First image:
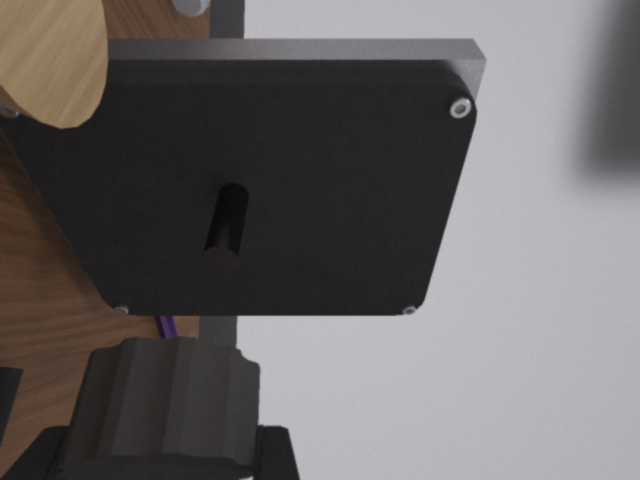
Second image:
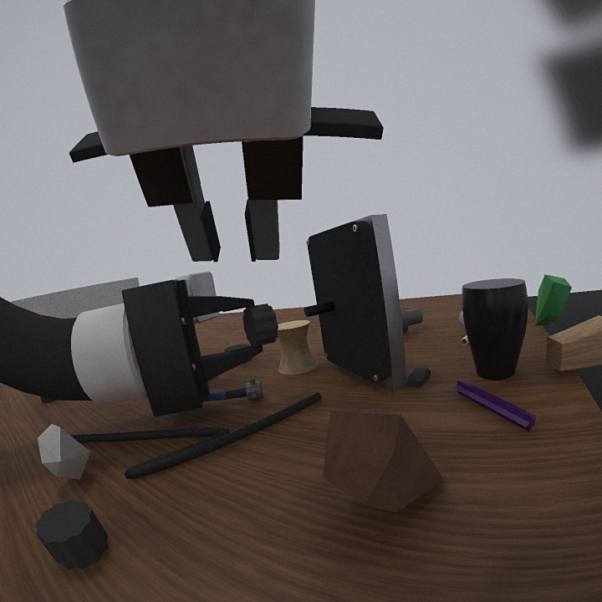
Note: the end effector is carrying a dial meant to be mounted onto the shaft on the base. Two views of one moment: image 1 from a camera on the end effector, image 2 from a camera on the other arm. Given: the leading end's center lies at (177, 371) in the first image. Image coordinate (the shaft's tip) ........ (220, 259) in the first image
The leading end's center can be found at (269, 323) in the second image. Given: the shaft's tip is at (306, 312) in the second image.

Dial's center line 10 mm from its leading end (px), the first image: (168, 426)
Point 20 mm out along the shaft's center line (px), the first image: (204, 327)
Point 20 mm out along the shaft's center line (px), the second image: (283, 317)
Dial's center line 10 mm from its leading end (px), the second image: (258, 325)
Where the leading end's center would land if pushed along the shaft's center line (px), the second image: (305, 314)
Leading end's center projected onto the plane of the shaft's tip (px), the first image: (207, 251)

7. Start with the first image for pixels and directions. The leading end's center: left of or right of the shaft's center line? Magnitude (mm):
3 mm left

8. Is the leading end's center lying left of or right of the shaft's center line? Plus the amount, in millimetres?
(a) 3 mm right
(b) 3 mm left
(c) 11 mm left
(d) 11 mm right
b

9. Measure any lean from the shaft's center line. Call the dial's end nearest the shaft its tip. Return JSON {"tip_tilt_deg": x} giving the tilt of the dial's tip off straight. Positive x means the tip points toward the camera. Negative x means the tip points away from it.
{"tip_tilt_deg": 6}

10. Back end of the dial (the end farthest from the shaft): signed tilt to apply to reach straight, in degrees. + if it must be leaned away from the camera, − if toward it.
-6°

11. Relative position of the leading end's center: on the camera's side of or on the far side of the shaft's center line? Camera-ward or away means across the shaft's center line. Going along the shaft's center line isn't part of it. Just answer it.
Camera's side

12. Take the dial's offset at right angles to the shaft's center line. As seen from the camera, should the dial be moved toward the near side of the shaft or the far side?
far

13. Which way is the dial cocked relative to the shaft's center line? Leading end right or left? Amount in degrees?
5° left

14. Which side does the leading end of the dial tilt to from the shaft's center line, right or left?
Left

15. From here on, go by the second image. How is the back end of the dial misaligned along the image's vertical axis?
Tilted up

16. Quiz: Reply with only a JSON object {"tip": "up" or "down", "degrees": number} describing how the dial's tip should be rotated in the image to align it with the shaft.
{"tip": "up", "degrees": 2}
